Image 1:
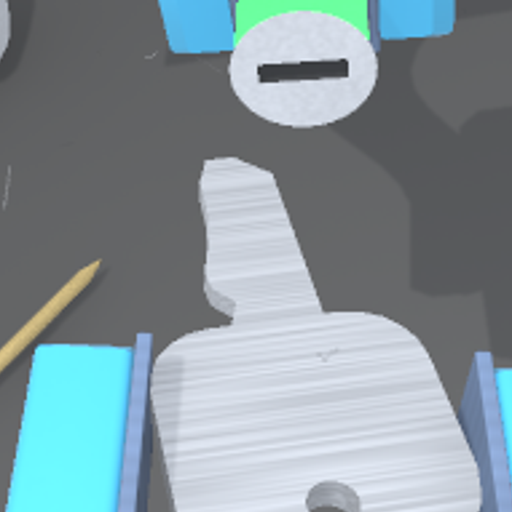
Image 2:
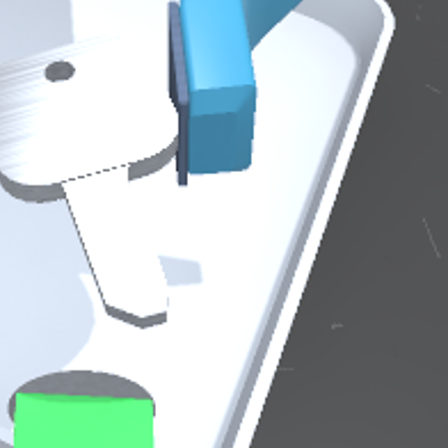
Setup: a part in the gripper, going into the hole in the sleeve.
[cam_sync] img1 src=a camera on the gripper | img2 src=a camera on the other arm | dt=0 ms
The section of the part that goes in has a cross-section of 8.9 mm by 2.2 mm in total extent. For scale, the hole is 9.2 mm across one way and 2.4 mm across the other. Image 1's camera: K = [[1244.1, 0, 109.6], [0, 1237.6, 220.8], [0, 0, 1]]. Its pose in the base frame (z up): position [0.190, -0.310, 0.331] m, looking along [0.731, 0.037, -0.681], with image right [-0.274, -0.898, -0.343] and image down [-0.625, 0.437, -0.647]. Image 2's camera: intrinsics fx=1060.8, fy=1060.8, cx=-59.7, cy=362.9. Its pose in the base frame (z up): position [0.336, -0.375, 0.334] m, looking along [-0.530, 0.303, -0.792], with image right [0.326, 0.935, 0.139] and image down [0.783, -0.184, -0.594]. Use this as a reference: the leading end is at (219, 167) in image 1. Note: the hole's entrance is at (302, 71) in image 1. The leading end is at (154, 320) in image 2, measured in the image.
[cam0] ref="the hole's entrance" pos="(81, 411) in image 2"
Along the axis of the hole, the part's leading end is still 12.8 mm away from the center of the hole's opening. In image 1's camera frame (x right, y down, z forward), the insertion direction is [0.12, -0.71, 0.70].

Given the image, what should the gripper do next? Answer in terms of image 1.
Swing the part's back end 15 degrees left, pivoting on its leading end. Twist it 9 degrees counterclockwise, as seen from its back end. Move the part 7.7 mm right and 2.3 mm toward the camera. Then push it straight in.
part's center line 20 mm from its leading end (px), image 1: (267, 318)
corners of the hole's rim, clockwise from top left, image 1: (256, 64), (347, 58), (348, 77), (259, 83)
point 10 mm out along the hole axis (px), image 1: (301, 134)
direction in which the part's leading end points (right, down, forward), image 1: [-0.15, -0.68, 0.72]
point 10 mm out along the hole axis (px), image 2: (81, 331)
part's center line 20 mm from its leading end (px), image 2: (103, 190)
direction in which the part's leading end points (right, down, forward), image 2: [0.19, 0.80, -0.57]
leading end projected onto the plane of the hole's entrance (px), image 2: (158, 421)
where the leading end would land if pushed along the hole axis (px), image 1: (226, 85)
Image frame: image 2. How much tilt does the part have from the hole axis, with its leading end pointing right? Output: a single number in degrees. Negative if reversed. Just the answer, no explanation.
+15
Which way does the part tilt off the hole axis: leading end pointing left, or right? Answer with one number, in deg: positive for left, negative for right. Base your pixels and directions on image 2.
-15
